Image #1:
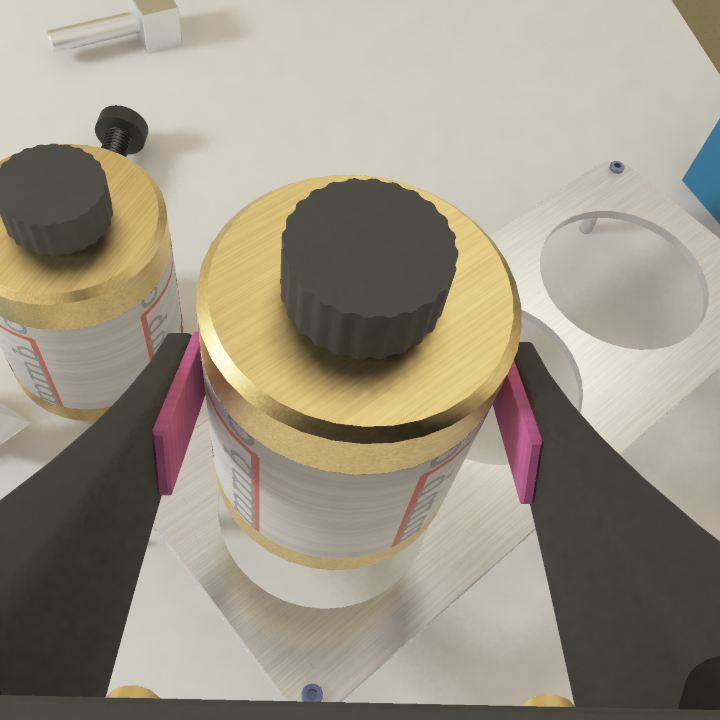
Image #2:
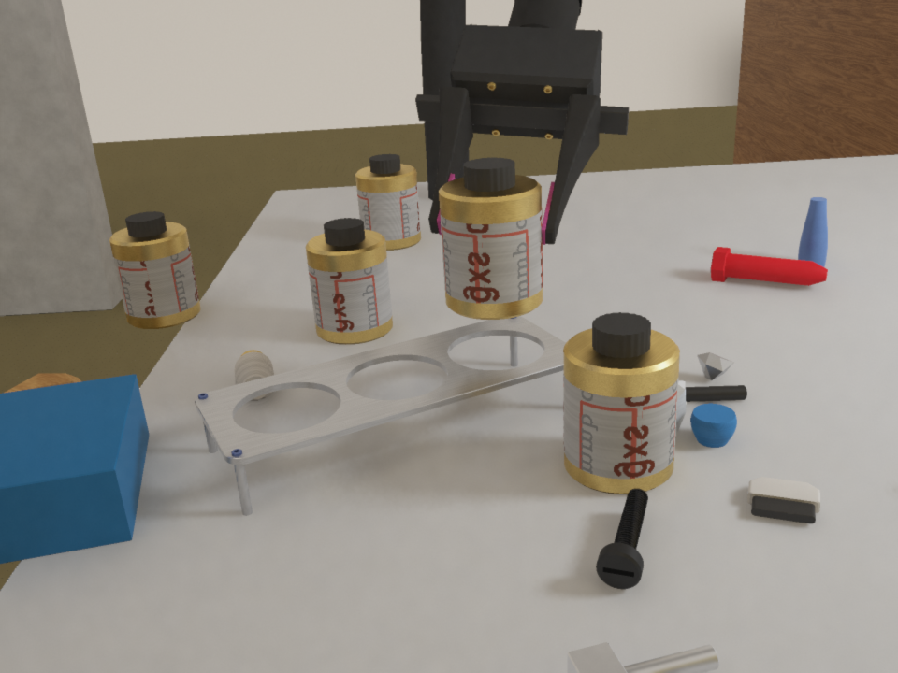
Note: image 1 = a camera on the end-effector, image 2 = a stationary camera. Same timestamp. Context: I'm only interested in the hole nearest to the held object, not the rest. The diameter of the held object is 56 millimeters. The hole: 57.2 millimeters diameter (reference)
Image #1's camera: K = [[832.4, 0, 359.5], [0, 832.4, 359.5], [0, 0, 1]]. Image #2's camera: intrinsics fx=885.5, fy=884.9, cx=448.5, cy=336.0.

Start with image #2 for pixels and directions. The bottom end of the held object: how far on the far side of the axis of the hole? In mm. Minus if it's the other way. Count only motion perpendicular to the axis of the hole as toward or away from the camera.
0
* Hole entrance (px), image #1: x=324, y=501
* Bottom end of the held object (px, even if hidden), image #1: x=332, y=457
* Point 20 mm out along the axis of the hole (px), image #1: x=330, y=471
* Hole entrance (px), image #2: x=496, y=349
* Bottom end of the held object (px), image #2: x=494, y=302
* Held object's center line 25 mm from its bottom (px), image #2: x=492, y=261
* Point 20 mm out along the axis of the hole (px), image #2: x=494, y=317
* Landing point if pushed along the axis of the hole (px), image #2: x=496, y=348
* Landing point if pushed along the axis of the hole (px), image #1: x=324, y=503
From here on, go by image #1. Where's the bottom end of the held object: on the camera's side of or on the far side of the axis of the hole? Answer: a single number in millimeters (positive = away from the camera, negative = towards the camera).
0
